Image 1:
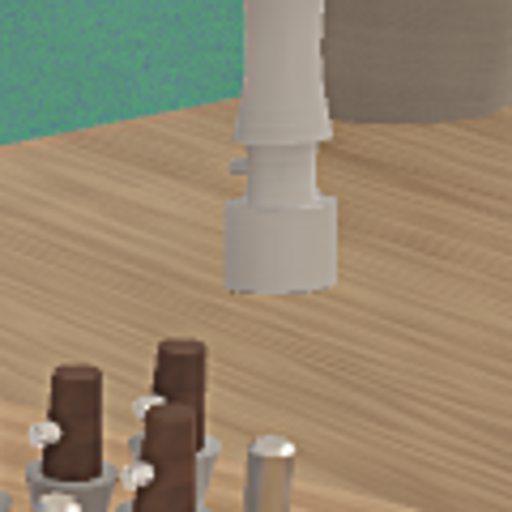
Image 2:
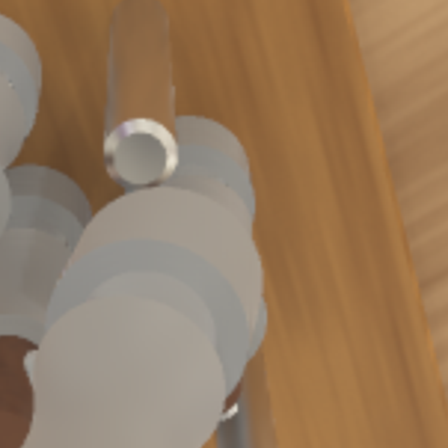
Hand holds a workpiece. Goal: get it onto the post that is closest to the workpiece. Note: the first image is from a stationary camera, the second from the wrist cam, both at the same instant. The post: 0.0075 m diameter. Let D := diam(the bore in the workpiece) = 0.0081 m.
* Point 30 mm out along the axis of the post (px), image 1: (289, 255)
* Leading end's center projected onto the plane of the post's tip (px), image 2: (163, 181)
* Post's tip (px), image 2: (140, 158)
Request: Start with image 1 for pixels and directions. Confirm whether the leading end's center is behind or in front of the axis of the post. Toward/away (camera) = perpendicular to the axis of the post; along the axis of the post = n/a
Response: In front
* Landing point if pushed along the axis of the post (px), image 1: (264, 448)
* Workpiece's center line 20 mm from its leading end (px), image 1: (281, 152)
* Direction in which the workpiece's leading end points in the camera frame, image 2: [0.16, -0.50, 0.85]
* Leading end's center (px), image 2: (167, 278)
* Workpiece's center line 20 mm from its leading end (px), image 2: (132, 374)
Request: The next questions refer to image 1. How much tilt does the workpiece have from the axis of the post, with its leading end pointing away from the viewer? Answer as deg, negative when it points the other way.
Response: -7.7
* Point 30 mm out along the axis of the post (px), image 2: (140, 269)
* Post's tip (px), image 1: (272, 441)
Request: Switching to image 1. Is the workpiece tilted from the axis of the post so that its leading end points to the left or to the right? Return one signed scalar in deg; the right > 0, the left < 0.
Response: 4.2
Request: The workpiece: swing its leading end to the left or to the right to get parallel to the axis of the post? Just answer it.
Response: Left
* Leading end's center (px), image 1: (279, 286)
